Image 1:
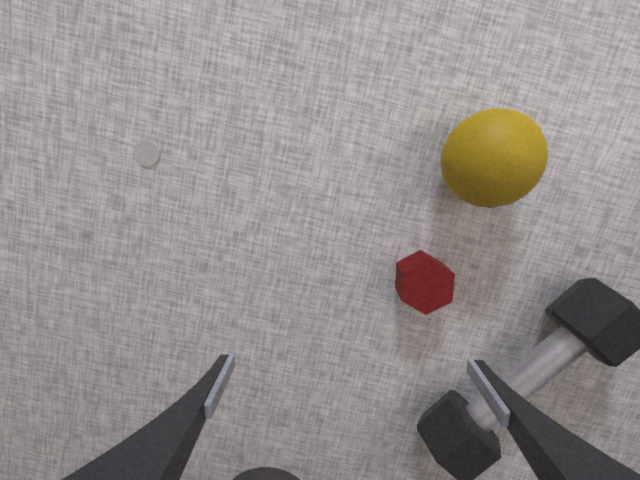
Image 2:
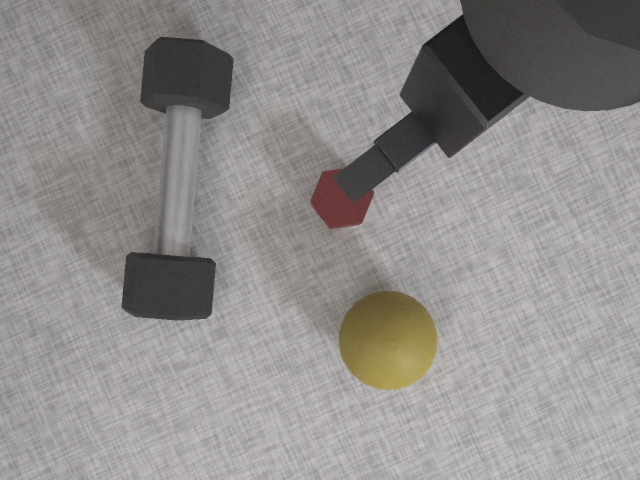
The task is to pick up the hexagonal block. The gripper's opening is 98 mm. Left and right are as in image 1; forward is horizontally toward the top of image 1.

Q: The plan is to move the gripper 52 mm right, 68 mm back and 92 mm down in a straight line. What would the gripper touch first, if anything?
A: Nothing
